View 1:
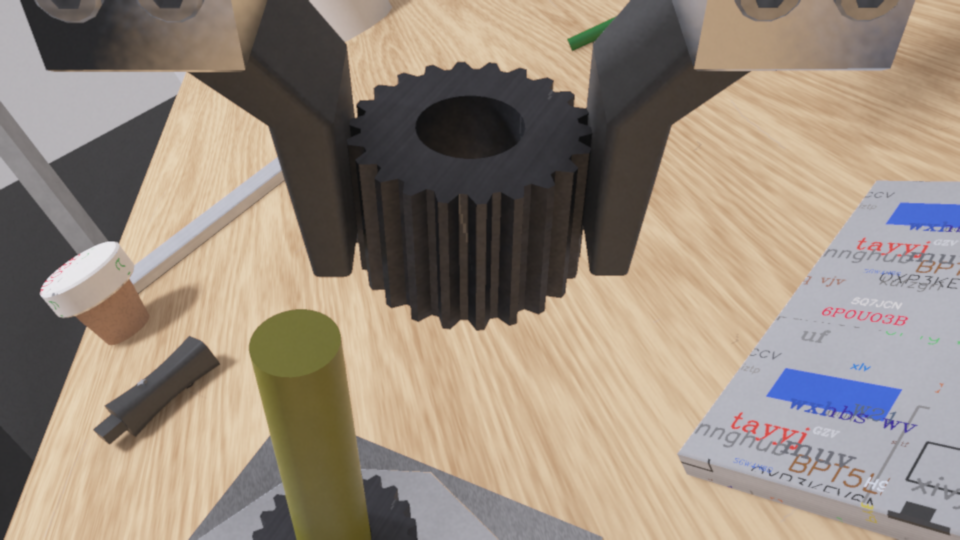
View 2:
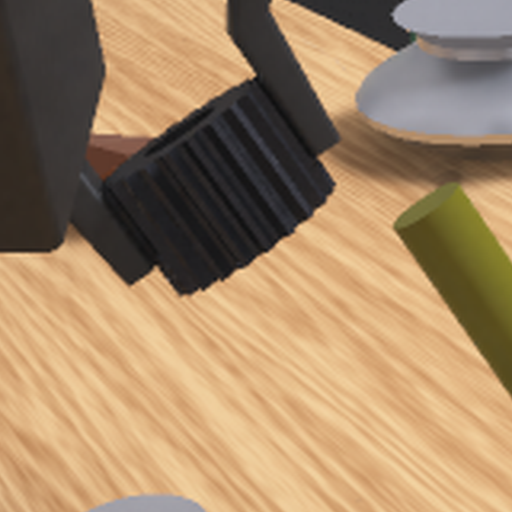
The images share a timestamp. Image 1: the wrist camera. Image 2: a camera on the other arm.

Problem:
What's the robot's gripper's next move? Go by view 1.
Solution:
Shift the grasped cog 23 mm to the left and 2 mm toward the viewer. Then guide it straight on.
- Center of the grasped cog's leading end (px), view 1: (470, 250)
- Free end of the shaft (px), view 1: (295, 341)
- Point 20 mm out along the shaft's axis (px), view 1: (270, 221)
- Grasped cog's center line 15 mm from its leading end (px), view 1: (470, 150)
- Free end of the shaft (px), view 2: (425, 205)
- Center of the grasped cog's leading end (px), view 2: (257, 238)
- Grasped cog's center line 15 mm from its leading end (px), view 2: (193, 151)
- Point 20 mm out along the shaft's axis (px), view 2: (347, 91)
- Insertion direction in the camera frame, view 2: [0.54, 0.80, 0.26]
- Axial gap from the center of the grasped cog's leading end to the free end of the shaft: 11 mm
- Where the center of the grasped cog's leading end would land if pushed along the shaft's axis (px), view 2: (302, 300)
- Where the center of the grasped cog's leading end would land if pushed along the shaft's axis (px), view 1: (470, 312)

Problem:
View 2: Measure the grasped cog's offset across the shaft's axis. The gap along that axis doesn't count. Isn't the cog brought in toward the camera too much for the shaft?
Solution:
Yes

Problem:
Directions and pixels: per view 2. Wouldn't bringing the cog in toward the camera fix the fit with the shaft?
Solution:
No
